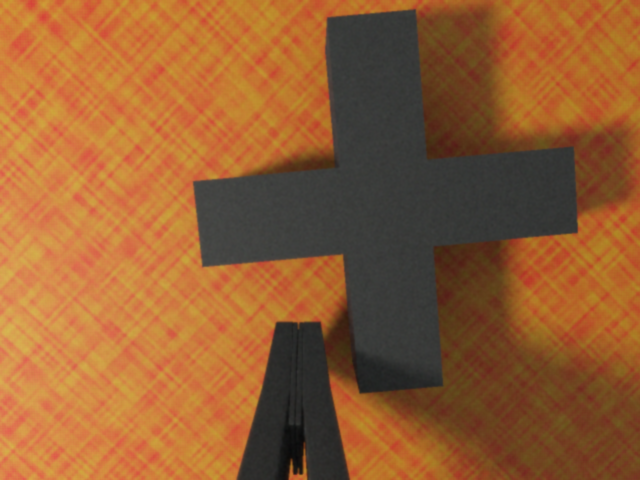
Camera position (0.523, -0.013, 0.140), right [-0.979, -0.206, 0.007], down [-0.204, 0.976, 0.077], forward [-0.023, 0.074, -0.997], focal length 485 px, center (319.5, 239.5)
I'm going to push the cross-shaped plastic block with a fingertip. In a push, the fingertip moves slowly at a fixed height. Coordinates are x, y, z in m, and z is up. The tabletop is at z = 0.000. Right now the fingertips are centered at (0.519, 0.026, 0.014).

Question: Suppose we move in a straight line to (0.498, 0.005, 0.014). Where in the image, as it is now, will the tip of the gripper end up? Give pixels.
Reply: (394, 289)

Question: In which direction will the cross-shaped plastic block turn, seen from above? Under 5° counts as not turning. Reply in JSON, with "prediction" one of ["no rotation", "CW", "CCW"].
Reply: {"prediction": "CCW"}
